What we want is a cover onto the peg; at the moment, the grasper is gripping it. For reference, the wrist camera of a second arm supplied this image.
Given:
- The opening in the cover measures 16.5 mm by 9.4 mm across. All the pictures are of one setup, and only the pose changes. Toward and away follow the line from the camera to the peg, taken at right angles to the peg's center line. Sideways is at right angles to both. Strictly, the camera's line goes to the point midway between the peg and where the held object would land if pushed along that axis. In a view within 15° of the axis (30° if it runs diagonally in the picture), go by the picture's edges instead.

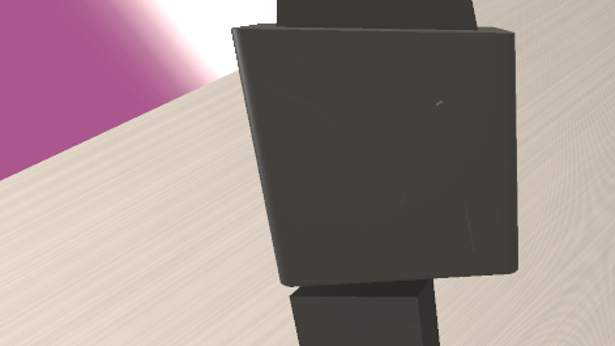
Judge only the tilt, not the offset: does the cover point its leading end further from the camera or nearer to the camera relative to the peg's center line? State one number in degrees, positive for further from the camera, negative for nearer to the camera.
+2
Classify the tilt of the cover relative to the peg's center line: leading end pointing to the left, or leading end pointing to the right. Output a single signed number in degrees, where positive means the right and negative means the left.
-1
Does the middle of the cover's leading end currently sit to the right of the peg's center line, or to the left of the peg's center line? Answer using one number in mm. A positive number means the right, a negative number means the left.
+5.1
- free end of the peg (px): (364, 284)

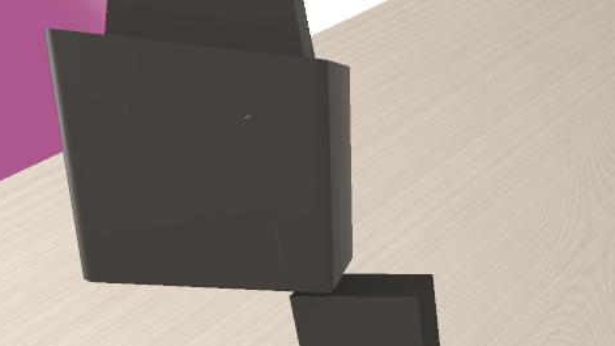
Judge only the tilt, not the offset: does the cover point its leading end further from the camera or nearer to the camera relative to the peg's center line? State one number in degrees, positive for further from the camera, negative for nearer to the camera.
-3
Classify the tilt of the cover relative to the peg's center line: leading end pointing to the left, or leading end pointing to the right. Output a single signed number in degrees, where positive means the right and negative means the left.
-8
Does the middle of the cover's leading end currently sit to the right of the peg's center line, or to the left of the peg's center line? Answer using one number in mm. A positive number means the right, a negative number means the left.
-14.1
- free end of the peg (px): (364, 284)

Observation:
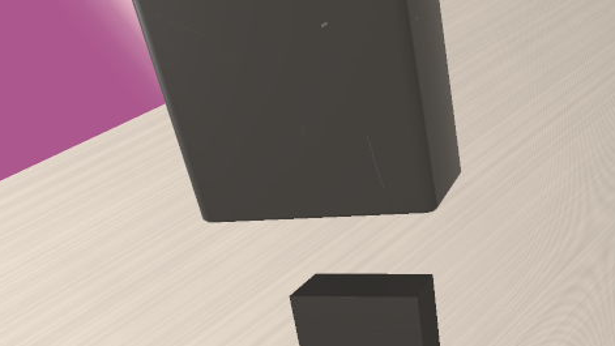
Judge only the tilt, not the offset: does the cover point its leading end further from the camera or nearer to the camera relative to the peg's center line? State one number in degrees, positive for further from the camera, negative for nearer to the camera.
+2
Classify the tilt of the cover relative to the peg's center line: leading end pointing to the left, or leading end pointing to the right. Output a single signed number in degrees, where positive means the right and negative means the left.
+3
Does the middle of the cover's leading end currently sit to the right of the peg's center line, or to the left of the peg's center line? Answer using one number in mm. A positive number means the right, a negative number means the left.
-0.7
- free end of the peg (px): (364, 284)

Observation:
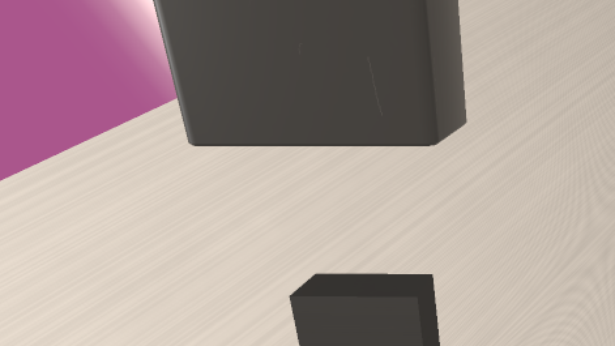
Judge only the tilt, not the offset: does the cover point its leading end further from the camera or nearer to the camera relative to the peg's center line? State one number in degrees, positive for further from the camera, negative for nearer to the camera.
0
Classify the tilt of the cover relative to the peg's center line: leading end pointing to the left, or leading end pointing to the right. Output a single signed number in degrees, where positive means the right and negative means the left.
0
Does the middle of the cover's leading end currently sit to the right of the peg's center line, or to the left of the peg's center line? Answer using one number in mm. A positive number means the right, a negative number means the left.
0.0
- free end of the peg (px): (364, 284)

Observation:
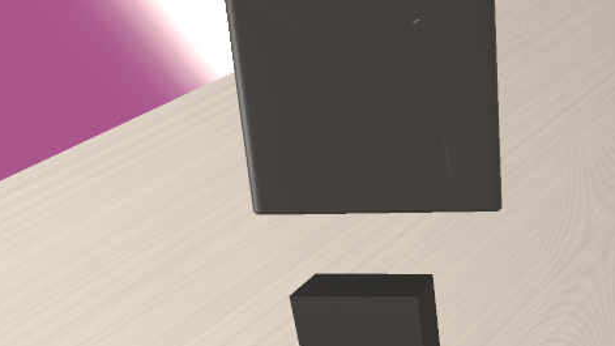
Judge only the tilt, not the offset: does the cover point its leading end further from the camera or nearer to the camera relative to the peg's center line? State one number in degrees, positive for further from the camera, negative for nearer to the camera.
-10
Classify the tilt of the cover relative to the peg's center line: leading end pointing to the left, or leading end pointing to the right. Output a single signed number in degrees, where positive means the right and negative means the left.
-3
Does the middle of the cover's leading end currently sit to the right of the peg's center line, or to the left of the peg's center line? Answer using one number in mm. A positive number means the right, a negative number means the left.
+4.3
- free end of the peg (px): (364, 284)

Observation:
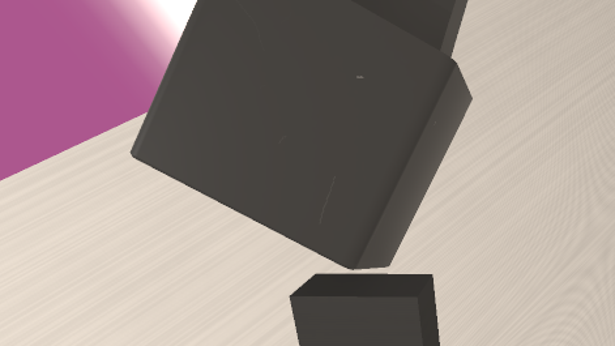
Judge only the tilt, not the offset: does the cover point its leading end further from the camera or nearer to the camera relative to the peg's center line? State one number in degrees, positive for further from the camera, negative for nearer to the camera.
-6
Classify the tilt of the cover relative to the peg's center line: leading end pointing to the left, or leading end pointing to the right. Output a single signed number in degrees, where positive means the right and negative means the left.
-33
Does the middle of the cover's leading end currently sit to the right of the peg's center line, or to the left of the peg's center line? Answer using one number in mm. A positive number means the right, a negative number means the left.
-8.7
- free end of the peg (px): (364, 284)

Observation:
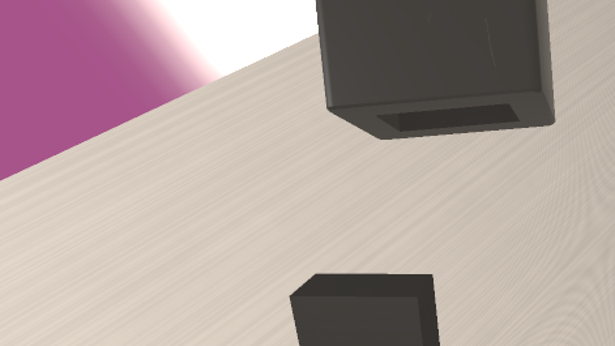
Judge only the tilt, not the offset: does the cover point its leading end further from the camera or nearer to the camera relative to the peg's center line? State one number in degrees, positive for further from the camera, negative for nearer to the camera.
-19
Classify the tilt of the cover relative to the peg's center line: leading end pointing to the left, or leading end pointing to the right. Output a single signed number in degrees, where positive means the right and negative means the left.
-1
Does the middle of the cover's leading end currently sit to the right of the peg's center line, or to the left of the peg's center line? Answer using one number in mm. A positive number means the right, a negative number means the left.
+12.9
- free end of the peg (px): (364, 284)

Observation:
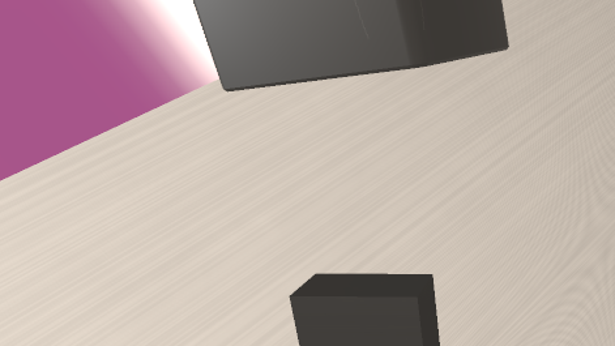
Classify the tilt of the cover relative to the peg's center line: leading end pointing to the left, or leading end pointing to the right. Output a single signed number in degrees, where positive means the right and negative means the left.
+7
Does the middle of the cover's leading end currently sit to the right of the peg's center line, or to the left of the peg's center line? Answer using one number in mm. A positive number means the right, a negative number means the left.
+4.0
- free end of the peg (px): (364, 284)
